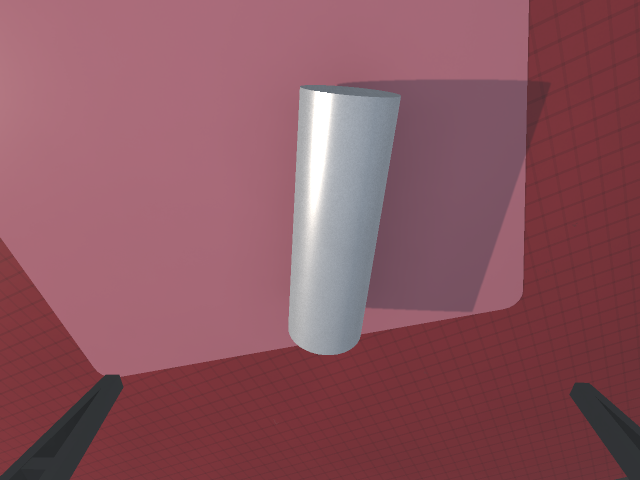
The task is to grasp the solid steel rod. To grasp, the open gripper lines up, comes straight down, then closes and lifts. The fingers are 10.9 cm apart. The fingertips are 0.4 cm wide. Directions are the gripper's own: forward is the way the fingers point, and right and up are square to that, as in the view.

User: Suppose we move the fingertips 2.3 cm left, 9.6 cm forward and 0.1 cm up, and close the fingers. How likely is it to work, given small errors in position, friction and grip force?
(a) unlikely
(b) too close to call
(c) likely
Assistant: c

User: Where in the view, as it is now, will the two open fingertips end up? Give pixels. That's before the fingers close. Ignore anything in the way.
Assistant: [173, 216] and [401, 220]

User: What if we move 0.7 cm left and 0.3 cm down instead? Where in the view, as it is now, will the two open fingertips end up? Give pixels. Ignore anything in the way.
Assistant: [97, 389] and [541, 396]

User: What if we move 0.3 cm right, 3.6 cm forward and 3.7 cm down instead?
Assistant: [200, 372] and [488, 377]

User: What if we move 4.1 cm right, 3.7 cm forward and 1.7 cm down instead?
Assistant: [300, 331] and [606, 336]

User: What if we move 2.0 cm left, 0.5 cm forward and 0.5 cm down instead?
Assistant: [60, 375] and [478, 382]
